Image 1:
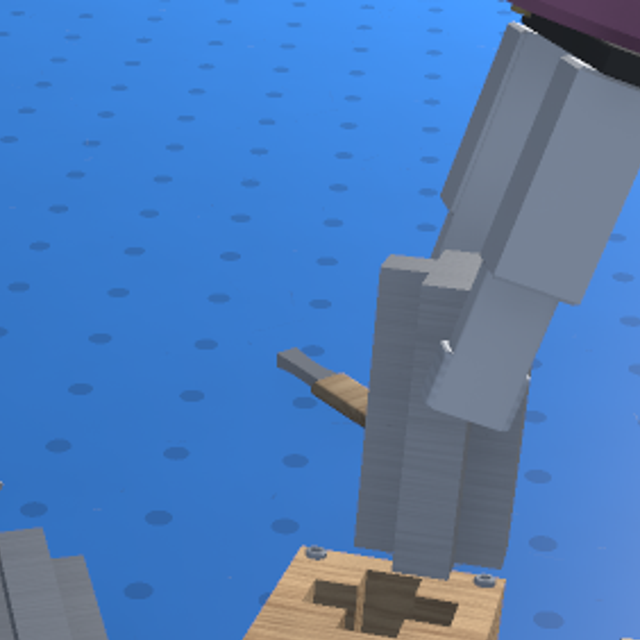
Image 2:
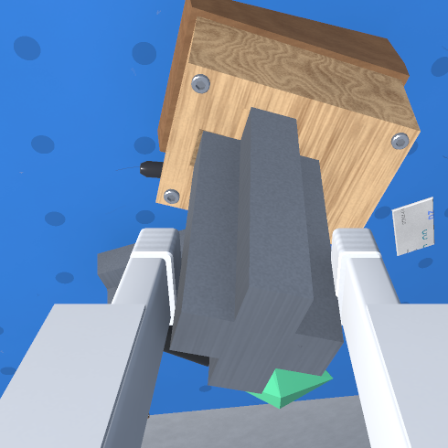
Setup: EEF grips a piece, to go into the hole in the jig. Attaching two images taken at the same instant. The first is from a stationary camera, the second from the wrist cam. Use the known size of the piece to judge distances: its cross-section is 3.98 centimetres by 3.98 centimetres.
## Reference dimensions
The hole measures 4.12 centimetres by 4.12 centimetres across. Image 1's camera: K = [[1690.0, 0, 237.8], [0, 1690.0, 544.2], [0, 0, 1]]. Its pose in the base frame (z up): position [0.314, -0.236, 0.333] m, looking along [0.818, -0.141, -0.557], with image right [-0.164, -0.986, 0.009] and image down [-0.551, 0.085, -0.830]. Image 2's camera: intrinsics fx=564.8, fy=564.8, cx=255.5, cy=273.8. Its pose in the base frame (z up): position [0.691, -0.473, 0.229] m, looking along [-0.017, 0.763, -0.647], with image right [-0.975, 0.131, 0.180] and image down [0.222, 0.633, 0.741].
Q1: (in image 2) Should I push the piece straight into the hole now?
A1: Not yet. Shift the piece 3 mm left and 12 mm to the far side. Then push it straight in.

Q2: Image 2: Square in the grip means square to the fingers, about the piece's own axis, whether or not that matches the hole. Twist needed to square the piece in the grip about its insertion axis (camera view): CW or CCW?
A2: CCW

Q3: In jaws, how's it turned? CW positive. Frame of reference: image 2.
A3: +17°

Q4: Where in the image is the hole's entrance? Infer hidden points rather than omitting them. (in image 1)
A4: [381, 602]

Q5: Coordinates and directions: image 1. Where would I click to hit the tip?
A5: [431, 547]

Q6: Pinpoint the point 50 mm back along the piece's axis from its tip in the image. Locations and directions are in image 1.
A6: [451, 370]

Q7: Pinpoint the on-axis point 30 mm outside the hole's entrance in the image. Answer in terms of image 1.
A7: [391, 501]

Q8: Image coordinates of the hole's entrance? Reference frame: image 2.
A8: [248, 161]

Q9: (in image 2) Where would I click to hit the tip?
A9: [256, 163]

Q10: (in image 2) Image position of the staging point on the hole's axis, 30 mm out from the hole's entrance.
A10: [247, 212]

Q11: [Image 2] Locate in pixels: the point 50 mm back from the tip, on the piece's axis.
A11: [256, 268]

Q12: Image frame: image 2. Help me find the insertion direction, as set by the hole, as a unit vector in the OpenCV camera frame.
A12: [0.00, -0.71, 0.70]

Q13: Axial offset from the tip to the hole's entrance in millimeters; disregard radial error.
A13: 18 mm

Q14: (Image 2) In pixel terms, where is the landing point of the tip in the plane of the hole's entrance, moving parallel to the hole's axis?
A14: [256, 134]

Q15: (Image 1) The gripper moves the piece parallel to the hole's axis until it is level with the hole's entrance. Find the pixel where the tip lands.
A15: [424, 608]

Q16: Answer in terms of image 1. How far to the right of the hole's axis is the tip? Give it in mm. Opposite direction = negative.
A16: 12

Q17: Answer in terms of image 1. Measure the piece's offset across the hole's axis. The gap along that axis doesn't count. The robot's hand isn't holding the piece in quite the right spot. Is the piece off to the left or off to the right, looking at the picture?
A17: It's off to the right.
